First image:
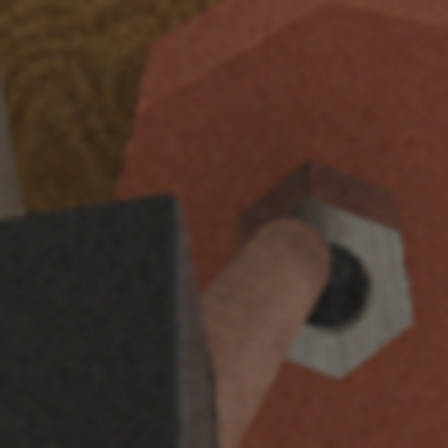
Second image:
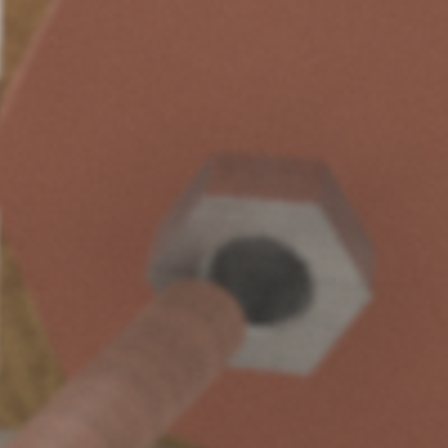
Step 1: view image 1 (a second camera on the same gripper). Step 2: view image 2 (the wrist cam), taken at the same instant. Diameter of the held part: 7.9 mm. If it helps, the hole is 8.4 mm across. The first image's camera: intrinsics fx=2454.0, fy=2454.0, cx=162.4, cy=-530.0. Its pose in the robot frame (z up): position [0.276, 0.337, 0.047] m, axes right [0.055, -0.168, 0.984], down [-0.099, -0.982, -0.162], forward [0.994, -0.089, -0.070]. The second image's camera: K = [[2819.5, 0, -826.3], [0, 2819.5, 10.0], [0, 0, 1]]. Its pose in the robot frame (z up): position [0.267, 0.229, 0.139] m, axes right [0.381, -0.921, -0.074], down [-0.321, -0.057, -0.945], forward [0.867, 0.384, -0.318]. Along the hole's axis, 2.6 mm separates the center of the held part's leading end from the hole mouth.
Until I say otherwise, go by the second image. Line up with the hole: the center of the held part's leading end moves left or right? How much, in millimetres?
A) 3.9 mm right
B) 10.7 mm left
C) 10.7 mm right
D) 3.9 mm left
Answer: A
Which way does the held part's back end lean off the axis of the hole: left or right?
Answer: Left
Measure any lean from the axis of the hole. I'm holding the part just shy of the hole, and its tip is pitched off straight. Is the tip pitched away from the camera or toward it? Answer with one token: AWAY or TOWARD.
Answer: TOWARD
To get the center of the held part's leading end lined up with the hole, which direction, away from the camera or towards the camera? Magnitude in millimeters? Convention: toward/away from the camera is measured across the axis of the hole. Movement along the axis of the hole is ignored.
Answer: Towards, 3.2 mm
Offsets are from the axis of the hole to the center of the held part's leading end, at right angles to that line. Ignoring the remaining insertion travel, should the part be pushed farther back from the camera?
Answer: No.
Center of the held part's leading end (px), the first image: (289, 261)
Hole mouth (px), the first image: (324, 288)
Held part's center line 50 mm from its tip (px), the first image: (234, 338)
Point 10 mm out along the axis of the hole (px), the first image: (325, 333)
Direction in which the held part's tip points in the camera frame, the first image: [0.13, 0.20, 0.97]
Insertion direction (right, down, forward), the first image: [0.06, -0.08, 0.99]
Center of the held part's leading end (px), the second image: (200, 321)
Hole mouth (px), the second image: (256, 285)
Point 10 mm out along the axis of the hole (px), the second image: (248, 334)
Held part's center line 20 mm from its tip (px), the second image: (105, 419)
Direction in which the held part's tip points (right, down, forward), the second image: [0.64, -0.32, 0.70]
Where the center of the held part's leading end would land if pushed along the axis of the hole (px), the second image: (202, 309)
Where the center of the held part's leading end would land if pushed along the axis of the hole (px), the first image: (289, 250)
